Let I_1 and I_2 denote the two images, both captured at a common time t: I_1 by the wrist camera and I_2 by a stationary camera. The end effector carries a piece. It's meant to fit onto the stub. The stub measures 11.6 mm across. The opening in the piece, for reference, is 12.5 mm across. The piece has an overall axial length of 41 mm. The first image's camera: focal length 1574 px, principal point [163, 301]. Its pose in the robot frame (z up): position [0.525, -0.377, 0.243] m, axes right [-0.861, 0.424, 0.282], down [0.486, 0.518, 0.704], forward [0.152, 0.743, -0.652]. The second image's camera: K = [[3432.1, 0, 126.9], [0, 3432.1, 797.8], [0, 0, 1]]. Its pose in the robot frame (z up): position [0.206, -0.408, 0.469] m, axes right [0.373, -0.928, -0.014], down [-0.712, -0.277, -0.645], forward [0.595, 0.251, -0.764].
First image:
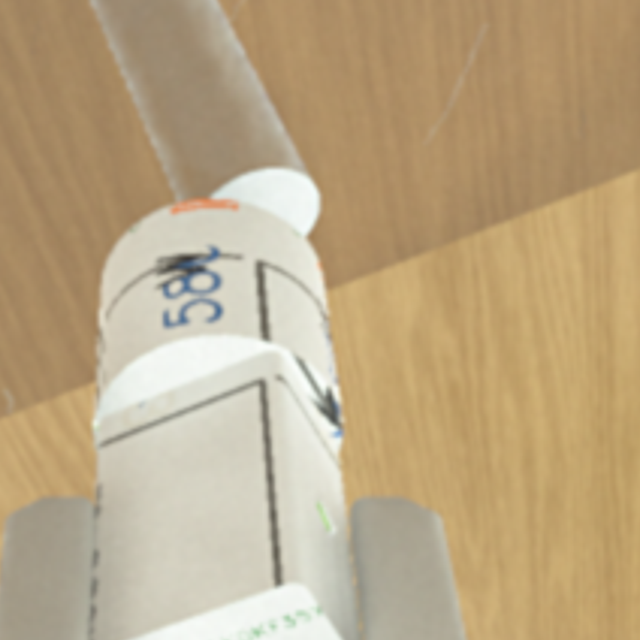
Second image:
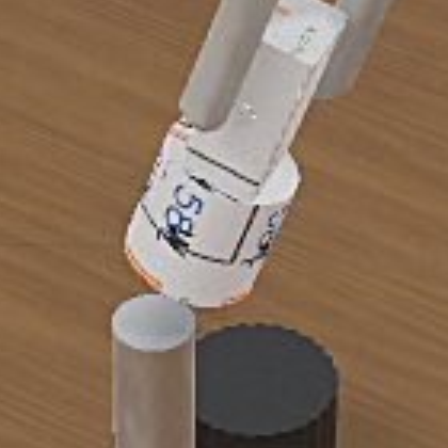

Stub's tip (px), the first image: [257, 219]
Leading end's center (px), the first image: [212, 289]
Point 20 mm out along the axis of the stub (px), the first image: [337, 387]
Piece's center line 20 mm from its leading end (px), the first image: [218, 448]
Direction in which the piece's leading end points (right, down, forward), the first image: [0.00, -0.59, 0.80]
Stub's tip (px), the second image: [153, 322]
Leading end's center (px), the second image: [187, 262]
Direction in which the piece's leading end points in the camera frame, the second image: [-0.32, 0.65, 0.69]
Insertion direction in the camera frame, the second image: [0.01, 0.65, 0.76]
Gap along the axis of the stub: 7.0 mm
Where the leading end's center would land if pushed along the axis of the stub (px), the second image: [187, 301]
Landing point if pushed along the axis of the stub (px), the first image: [187, 233]
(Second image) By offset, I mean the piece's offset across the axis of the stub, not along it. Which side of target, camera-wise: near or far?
Far.
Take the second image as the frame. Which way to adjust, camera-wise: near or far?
Near.
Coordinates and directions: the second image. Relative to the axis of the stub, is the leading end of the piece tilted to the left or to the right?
Left
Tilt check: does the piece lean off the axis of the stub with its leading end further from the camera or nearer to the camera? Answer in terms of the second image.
Nearer
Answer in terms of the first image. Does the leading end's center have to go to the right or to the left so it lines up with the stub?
Right
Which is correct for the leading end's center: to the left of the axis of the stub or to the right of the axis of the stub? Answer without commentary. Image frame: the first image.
Left
